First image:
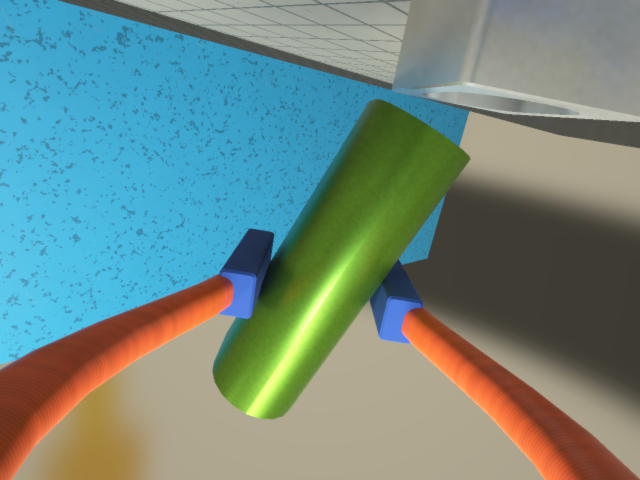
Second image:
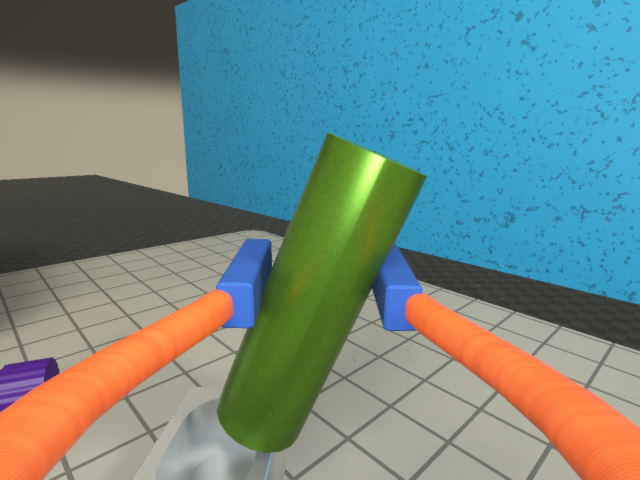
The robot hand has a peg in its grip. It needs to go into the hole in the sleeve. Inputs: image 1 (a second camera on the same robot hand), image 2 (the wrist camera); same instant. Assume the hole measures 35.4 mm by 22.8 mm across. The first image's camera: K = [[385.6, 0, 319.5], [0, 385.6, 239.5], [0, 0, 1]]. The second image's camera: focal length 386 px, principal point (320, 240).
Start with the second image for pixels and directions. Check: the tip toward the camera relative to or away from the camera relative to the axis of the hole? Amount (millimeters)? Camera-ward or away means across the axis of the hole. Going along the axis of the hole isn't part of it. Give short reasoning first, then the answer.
The second image: tip at (263, 398), hole at (215, 441)
The first image: tip at (415, 128), hole at (490, 103)
Let g be the gap along the axis, d the offset away from the second image's camera, and s the offset to the right in the second image
s ≈ 13.0 mm
In the second image it looks 8.2 mm out along the axis: 0.75 g + 0.66 d - 0.05 s = 8.2
In the first image it looks 7.5 mm out along the axis: 1.0 g + 0.07 d - 0.01 s = 7.5
Solving: g = 7.3 mm, d = 5.1 mm
So: 5.1 mm away

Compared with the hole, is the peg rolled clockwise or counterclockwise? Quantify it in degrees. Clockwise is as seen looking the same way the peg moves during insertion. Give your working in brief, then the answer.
Across its tip, its midline runs from (224, 384) to (301, 411)
Matched to the hole, that would run from (225, 382) to (301, 413)
So it's rolled about 4° counterclockwise
So: 4° counterclockwise

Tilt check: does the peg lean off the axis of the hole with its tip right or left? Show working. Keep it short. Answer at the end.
Tip at (263, 398)
50 mm back along its center line: (335, 237)
If it were straight, that would be at (259, 220)
The difference has a component of 72.5 px right
At about 4.11 px/mm, that's 72.5 / 4.11 = 17.6 mm
Its back end leans asin(17.6 / 50) = 21° that way, so its tip points left
So: left

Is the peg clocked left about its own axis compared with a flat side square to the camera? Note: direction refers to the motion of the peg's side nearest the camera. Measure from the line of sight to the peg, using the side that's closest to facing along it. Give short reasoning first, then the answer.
Across its tip, its midline runs from (224, 384) to (301, 411)
Square to the camera, that would run from (226, 380) to (300, 415)
So it's rolled about 8° right
So: no

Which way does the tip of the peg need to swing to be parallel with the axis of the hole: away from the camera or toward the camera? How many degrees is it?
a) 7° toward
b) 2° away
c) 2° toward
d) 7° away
a

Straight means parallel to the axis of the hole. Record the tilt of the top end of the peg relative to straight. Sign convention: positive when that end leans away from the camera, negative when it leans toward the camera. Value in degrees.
-7°
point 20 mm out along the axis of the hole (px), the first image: (461, 201)
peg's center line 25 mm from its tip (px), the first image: (353, 222)
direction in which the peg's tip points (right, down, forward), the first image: [0.52, -0.81, -0.26]
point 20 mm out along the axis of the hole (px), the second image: (210, 374)
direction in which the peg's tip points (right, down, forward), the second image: [-0.39, 0.88, 0.27]
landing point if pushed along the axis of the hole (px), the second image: (263, 420)
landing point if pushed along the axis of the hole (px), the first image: (423, 93)
